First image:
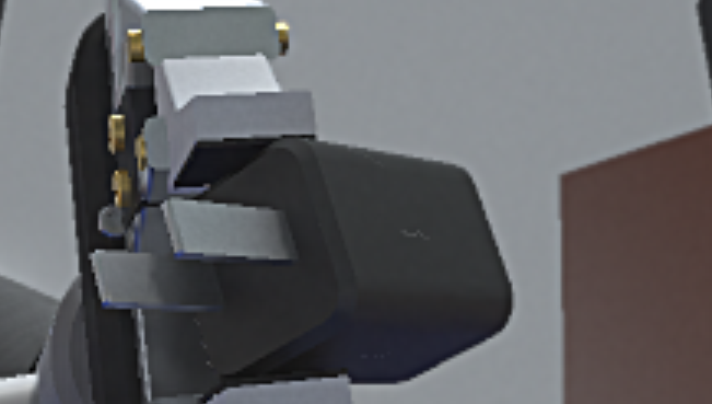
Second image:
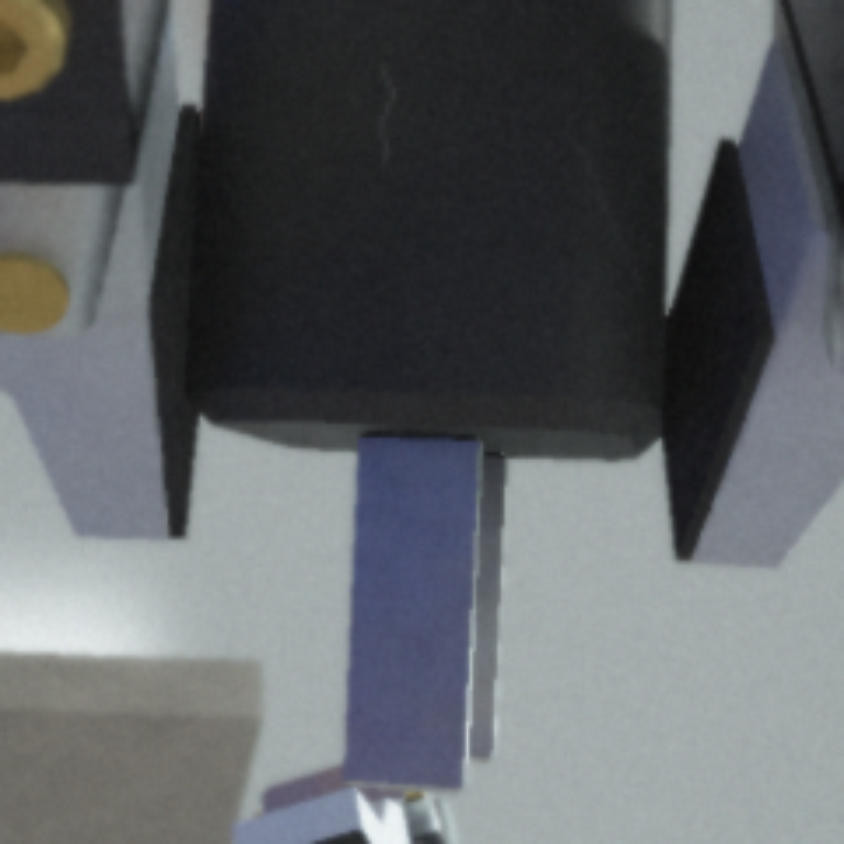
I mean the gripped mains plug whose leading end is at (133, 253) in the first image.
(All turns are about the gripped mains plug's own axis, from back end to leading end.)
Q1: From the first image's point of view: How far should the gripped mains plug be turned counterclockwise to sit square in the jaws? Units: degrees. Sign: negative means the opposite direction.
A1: -13.0
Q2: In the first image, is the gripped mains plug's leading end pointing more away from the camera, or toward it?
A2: Toward
